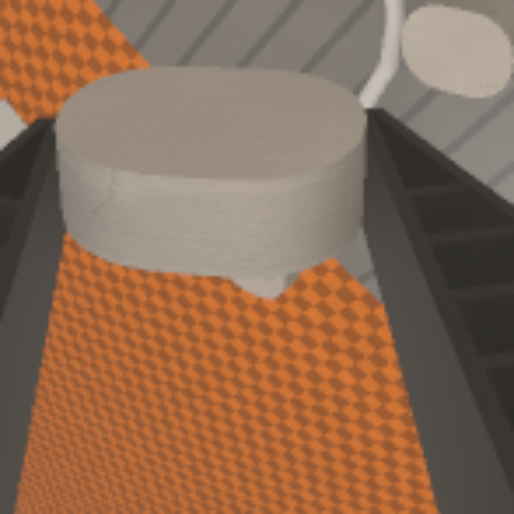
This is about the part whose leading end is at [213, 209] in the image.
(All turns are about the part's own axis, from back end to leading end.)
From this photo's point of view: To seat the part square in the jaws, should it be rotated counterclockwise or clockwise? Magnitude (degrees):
Counterclockwise, 10.9°
